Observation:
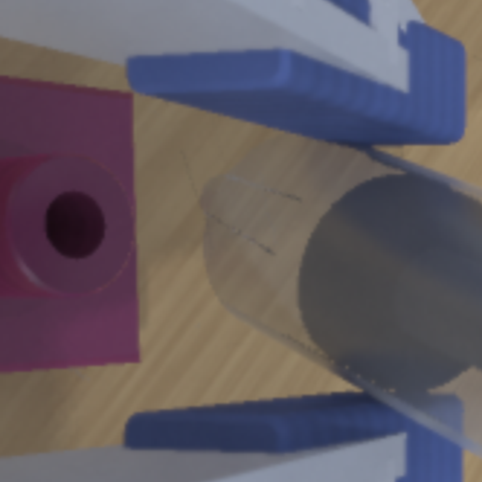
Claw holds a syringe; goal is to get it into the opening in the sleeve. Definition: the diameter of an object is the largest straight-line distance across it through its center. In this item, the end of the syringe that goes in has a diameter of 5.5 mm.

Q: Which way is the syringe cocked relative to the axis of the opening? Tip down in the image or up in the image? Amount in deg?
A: 16° up
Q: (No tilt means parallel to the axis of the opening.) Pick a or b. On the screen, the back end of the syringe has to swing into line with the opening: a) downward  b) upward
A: b
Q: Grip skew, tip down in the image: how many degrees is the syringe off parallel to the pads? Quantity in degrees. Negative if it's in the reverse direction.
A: -17
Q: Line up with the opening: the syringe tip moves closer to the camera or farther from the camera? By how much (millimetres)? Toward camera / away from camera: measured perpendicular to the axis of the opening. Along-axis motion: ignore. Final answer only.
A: 8.2 mm closer
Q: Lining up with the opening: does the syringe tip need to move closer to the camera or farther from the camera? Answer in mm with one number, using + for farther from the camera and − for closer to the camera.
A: -8.2
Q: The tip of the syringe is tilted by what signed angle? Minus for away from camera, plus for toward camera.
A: -13°
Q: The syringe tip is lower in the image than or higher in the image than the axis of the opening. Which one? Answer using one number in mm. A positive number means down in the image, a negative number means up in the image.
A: -1.8
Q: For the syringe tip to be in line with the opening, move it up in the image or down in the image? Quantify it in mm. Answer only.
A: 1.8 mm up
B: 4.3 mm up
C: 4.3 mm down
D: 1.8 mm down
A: D
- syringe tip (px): x=222, y=196
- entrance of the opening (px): x=75, y=225
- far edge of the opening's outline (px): x=105, y=223
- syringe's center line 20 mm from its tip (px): x=343, y=252
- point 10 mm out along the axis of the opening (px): x=147, y=221
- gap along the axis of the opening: 10.4 mm
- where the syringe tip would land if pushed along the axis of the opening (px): x=147, y=201
